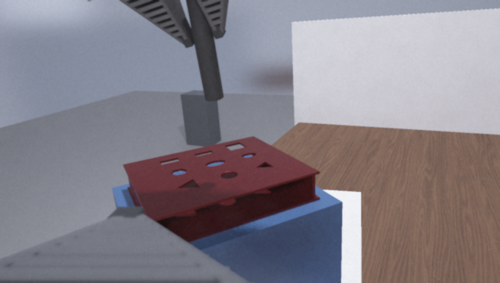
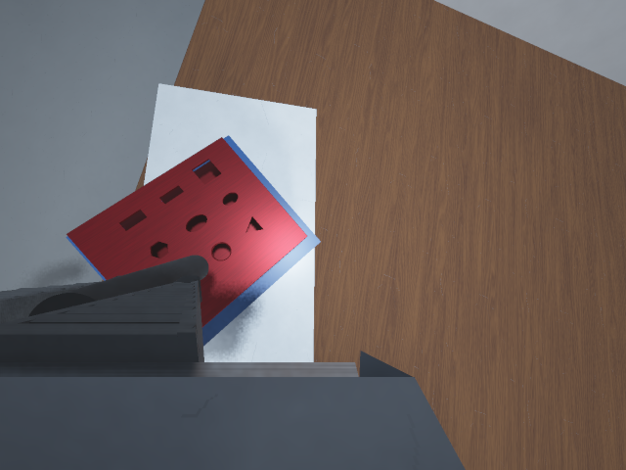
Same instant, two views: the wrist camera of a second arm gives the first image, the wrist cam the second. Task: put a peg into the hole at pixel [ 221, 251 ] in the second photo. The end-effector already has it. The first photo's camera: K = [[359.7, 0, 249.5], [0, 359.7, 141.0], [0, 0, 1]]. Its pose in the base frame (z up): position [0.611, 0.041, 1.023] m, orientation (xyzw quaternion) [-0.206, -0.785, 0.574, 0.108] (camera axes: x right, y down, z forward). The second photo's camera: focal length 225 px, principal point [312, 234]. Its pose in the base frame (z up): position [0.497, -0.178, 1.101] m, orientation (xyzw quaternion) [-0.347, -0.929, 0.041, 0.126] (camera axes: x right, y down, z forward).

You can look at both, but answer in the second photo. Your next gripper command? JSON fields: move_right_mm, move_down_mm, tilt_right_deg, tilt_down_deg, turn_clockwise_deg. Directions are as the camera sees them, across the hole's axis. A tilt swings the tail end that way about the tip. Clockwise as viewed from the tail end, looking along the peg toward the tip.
{"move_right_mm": 0.2, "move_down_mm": -15.1, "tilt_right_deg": 1, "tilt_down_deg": -10, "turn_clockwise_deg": 0}
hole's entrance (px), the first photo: [229, 174]
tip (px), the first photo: [214, 97]
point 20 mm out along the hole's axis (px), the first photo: [227, 151]
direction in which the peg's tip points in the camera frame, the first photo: [0.12, 0.88, 0.47]
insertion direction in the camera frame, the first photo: [0.07, 0.95, 0.32]
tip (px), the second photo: [194, 268]
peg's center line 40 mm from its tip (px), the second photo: [157, 285]
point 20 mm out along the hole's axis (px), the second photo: [216, 248]
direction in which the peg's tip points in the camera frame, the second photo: [-0.19, -0.01, 0.98]
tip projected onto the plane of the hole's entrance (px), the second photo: [219, 269]
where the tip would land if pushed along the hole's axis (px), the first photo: [222, 182]
